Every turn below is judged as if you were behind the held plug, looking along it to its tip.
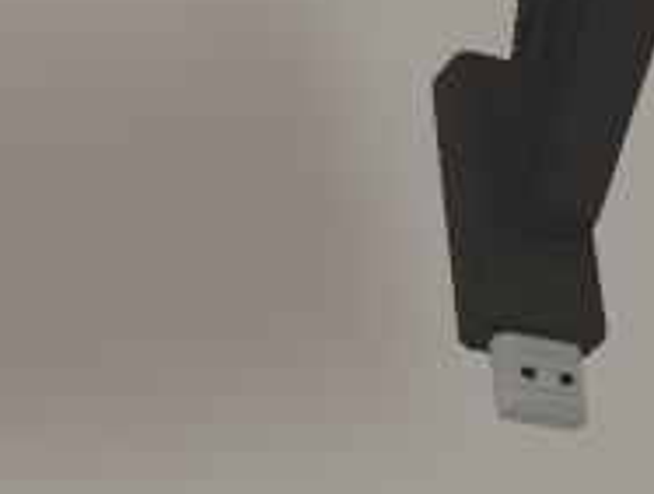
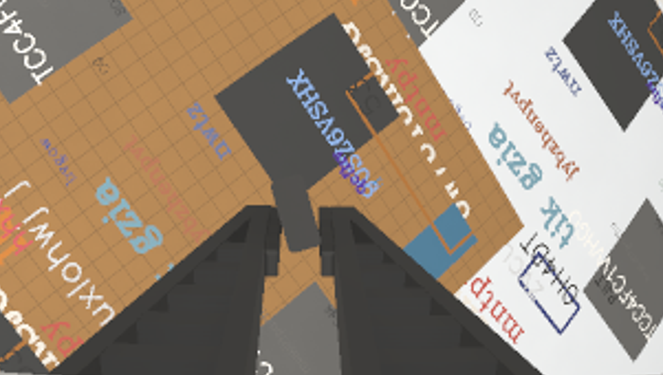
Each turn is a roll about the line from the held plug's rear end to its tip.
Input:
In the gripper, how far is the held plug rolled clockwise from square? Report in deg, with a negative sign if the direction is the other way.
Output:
-17
